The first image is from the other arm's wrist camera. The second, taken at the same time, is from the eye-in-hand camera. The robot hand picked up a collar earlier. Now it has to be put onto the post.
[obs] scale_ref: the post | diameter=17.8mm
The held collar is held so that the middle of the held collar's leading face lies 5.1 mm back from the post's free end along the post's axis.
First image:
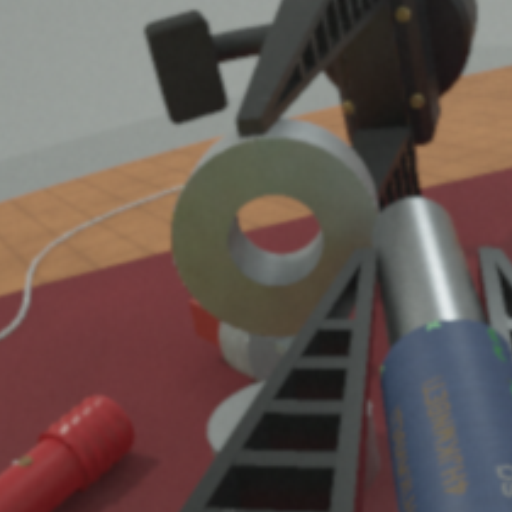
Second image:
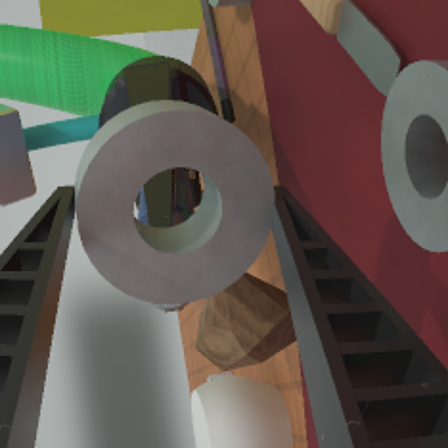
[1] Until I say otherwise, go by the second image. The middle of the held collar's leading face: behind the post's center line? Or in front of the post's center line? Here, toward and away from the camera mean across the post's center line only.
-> In front
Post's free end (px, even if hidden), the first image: (411,230)
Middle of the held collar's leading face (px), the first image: (275,241)
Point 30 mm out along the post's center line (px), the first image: (397,174)
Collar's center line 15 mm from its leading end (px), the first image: (279,220)
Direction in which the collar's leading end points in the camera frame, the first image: [0.10, 0.37, -0.92]
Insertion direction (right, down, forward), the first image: [0.12, 0.51, -0.85]
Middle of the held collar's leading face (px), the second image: (164,189)
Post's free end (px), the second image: (168,286)
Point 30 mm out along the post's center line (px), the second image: (170,335)
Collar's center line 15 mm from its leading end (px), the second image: (174,205)
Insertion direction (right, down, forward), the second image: [-0.01, -0.27, 0.96]
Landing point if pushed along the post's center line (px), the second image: (164,185)
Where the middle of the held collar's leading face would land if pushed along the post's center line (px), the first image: (274,252)
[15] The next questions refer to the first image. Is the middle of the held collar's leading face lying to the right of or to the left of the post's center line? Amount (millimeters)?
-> Left, 30 mm
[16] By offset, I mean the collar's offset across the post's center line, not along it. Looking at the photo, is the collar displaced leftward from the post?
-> Yes
